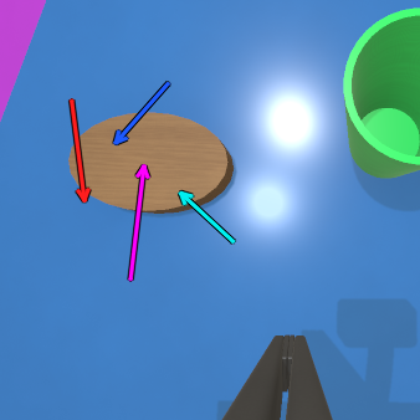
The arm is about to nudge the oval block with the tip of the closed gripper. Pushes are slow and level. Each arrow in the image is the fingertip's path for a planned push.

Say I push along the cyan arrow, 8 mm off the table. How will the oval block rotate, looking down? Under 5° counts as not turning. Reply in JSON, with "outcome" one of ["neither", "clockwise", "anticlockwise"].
{"outcome": "neither"}
